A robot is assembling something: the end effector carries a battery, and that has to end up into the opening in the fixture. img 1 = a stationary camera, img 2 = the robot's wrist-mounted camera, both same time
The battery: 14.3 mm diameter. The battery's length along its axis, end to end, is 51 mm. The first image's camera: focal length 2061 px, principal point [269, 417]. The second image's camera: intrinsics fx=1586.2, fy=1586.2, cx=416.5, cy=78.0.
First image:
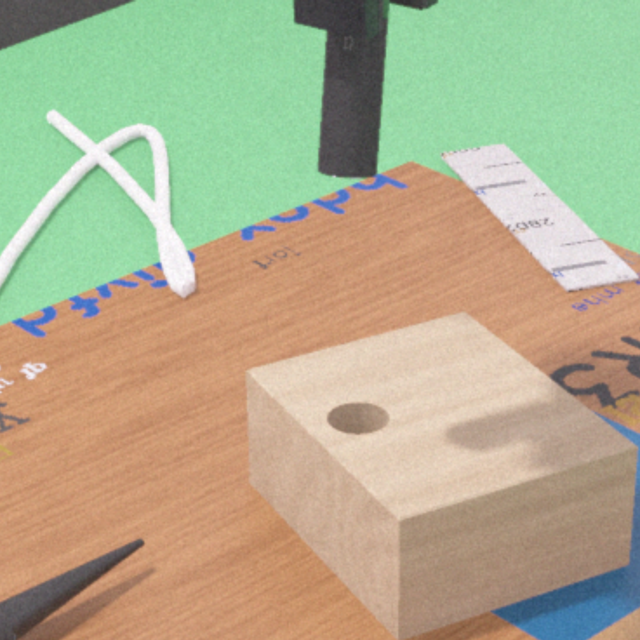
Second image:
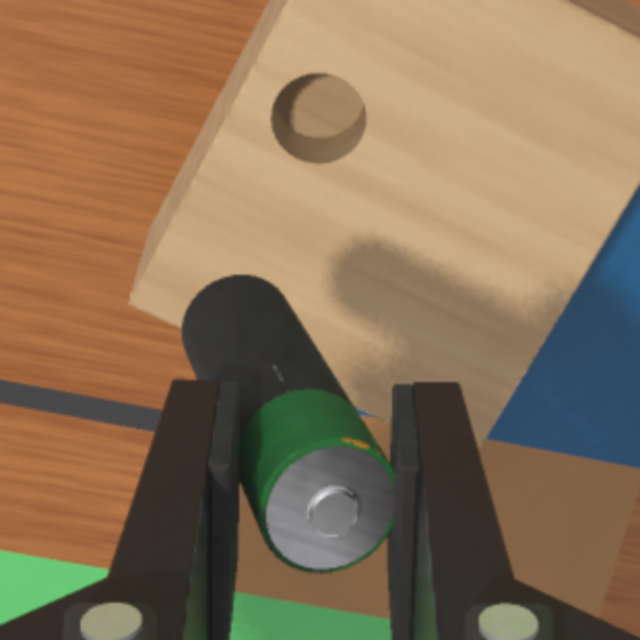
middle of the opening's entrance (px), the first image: [357, 418]
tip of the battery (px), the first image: [347, 173]
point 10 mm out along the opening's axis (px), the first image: [357, 384]
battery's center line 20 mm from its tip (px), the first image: [352, 89]
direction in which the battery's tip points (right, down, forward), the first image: [-0.06, 0.95, 0.29]
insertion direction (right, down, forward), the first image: [0.03, 0.86, 0.51]
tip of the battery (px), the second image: [236, 326]
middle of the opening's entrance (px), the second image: [318, 118]
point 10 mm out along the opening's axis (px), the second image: [318, 137]
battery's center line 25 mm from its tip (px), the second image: [277, 405]
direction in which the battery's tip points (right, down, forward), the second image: [-0.29, -0.21, 0.93]
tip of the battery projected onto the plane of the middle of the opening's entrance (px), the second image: [262, 138]
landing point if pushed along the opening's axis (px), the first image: [348, 438]

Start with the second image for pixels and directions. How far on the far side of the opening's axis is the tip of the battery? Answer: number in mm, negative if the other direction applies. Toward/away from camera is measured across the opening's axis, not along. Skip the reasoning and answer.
4

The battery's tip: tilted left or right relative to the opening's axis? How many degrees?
13.5° left

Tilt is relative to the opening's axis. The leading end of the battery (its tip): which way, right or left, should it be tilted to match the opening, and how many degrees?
Right, 13.5°

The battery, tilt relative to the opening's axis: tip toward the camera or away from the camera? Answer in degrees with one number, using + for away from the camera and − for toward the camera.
5.5
